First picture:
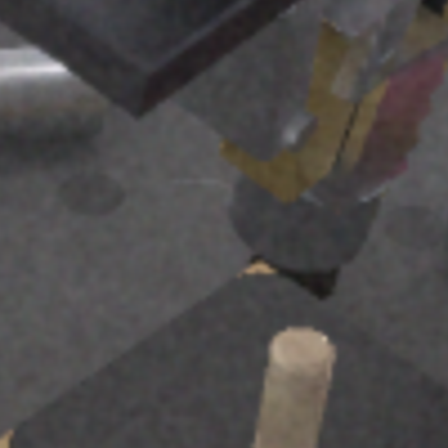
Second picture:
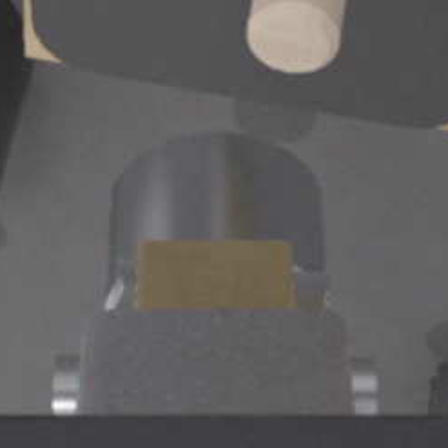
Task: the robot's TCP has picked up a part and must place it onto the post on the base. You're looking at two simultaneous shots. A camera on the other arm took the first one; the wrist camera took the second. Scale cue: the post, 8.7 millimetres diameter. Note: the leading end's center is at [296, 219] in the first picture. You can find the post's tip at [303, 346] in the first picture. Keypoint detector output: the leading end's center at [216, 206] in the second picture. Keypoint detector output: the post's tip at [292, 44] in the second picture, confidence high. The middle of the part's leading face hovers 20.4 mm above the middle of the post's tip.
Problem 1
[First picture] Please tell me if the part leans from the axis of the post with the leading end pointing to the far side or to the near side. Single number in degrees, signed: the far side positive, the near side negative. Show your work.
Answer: If it were straight, the part would be seen about 49° from end-on
It's seen about 46° from end-on
Its tail end leans 49 - 46 = 3° to the near side, so its leading end points to the far side
Final answer: 3

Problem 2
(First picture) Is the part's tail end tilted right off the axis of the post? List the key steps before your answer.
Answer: Leading end at [296, 219]
10 mm back along its center line: [317, 164]
If it were straight, that would be at [307, 159]
The difference has a component of 10.5 px right
At about 8.09 px/mm, that's 10.5 / 8.09 = 1.3 mm
Its tail end leans asin(1.3 / 10) = 7° that way, so its leading end points left
Final answer: yes

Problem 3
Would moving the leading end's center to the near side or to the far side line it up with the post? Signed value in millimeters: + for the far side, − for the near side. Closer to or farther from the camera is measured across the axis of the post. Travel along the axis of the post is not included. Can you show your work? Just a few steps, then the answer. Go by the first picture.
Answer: The first picture: leading end at [296, 219], post at [303, 346]
The second picture: leading end at [216, 206], post at [292, 44]
Let g be the gap along the axis, d the offset away from the first picture's camera, and s the offset to the right in the first picture
s ≈ -3.8 mm
In the first picture it looks 15.8 mm out along the axis: 0.71 g + 0.7 d + 0.01 s = 15.8
In the second picture it looks 14.3 mm out along the axis: 0.68 g - 0.62 d - 0.4 s = 14.3
Solving: g = 20.5 mm, d = 1.9 mm
Final answer: -1.9

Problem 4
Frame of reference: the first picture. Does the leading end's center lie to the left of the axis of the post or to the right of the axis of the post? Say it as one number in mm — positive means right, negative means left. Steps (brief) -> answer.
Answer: Leading end at [296, 219], post at [303, 346]
Gap along the axis ≈ 20.4 mm
Pushed straight on, it lands at [277, 331]
Its miss has a component of 28.7 px left
Scale that way ≈ 7.45 px/mm
Offset = 28.7 / 7.45 = 3.9 mm
Final answer: -3.9
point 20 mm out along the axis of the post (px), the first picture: [324, 236]
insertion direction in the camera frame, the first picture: [-0.06, 0.68, 0.73]
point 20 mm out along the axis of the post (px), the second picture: [266, 205]
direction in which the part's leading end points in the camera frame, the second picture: [0.00, -0.84, 0.54]
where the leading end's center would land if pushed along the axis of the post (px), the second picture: [246, 42]
